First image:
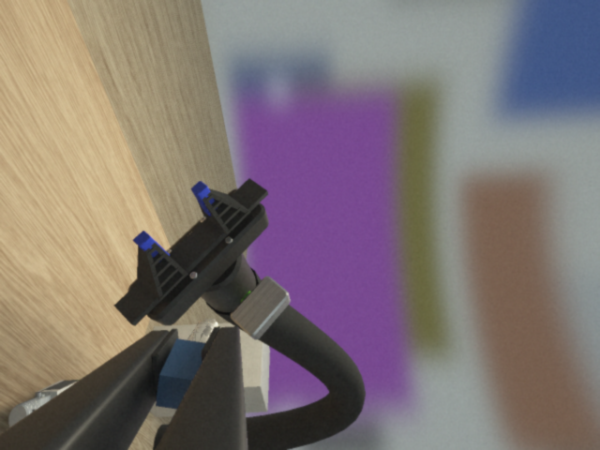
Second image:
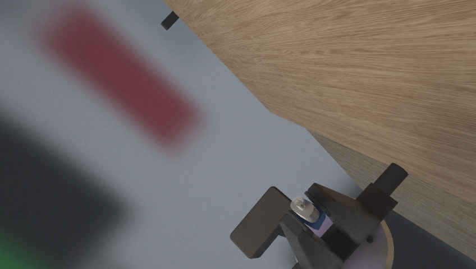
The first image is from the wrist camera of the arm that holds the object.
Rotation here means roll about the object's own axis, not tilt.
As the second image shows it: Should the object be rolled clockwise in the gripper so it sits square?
Yes
